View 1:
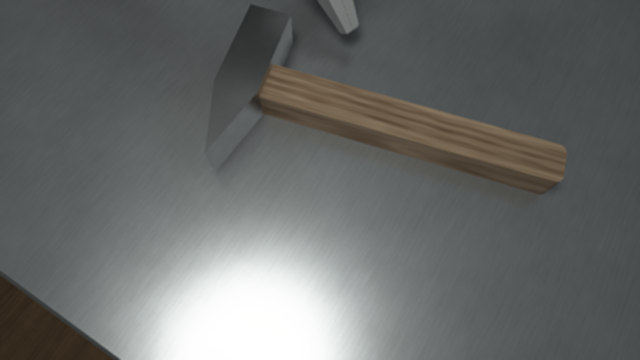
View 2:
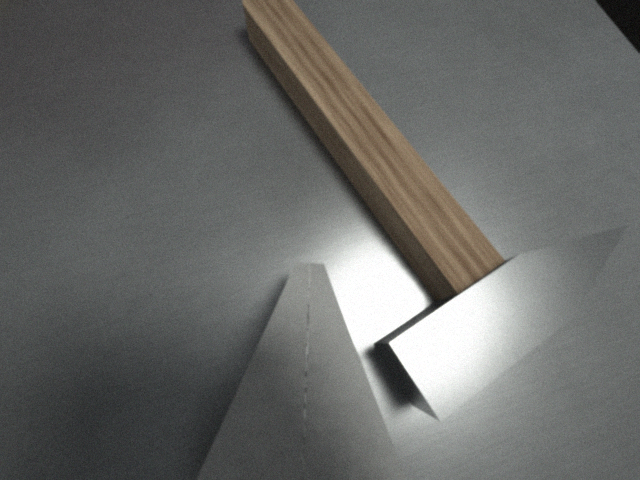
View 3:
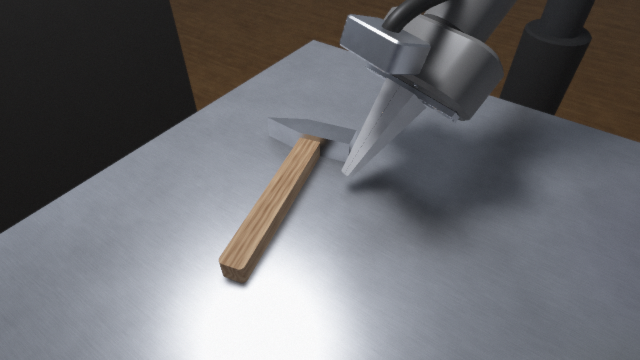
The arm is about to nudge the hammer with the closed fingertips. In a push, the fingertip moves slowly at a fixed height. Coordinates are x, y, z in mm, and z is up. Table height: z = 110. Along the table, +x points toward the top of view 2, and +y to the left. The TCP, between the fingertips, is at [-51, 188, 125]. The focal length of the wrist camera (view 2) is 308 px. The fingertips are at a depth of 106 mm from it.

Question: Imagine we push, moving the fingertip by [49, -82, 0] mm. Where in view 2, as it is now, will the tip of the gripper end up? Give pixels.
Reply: [511, 152]

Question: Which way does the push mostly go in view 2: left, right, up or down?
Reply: right

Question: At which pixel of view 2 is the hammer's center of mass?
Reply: [471, 291]

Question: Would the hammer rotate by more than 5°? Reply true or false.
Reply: true

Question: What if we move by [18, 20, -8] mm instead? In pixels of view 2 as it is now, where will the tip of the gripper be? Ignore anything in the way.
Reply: [258, 227]

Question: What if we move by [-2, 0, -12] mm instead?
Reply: [309, 281]

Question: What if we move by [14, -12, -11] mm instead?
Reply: [339, 240]
